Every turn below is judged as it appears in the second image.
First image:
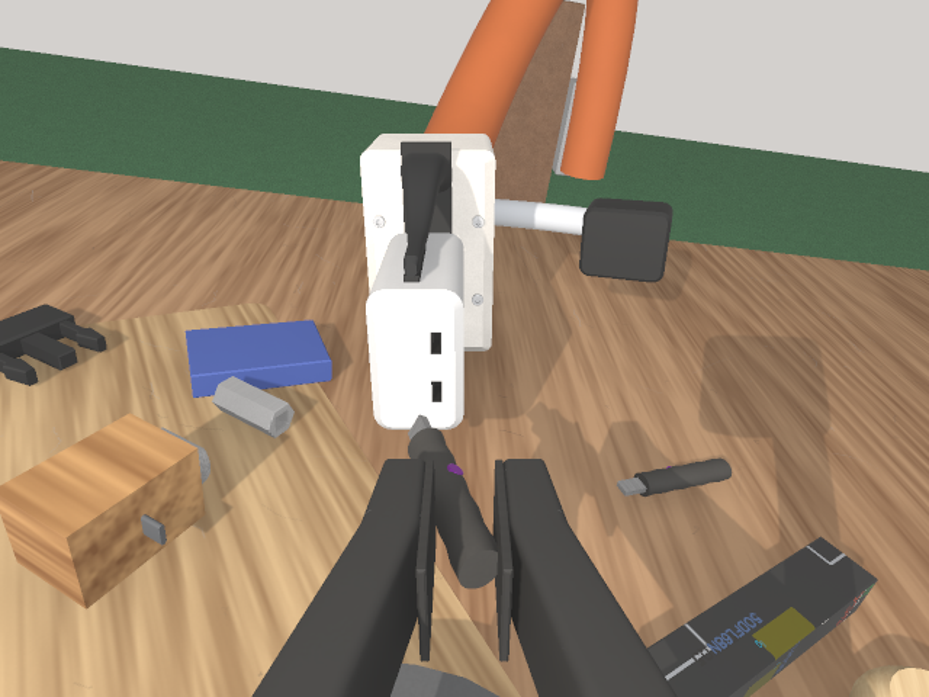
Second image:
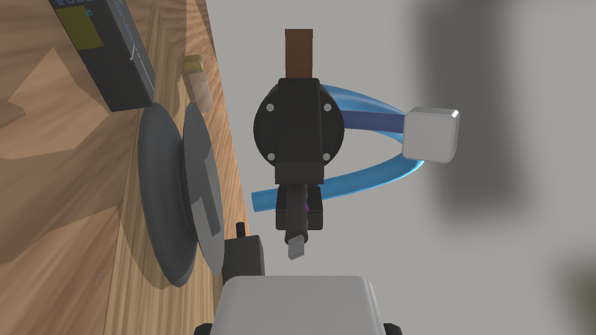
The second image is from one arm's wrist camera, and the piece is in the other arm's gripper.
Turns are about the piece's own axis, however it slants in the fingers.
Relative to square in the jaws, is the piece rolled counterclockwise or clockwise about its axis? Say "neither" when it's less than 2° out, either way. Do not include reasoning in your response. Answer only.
counterclockwise

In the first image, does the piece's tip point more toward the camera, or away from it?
away

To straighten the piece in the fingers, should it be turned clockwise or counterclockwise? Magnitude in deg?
clockwise, 31°
